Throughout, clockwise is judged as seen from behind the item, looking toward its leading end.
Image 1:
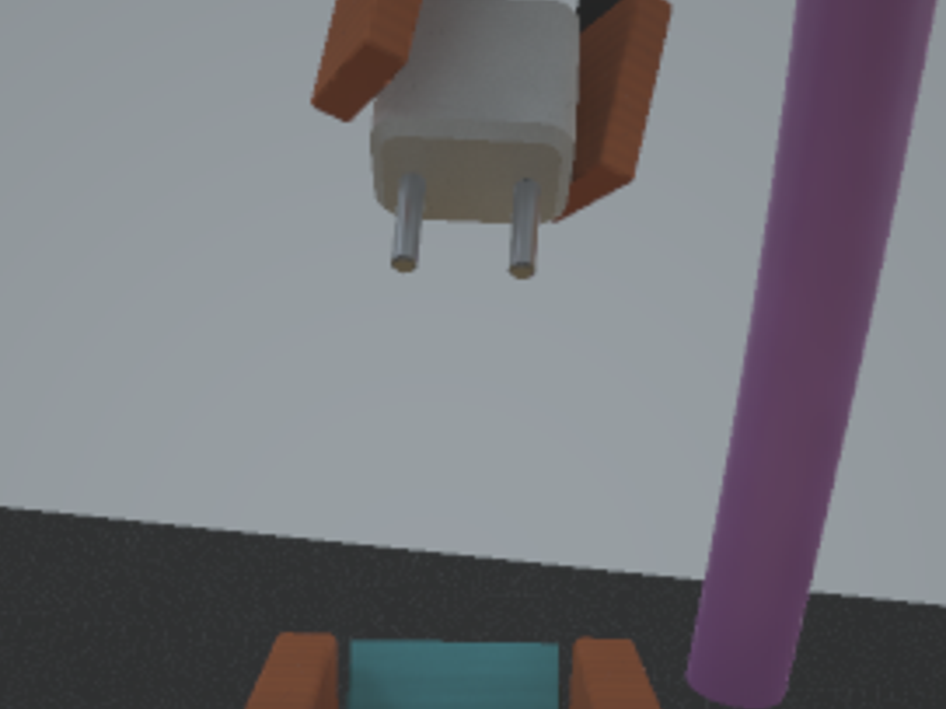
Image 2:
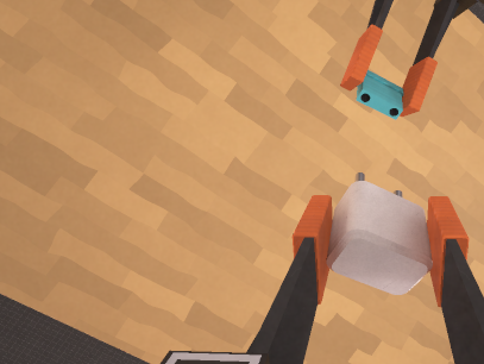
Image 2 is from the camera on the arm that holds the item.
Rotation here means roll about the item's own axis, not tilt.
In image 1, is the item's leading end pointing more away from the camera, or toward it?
toward

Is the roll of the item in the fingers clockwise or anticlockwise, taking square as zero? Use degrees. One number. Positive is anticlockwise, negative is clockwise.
-30

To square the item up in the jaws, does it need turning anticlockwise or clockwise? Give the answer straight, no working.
anticlockwise
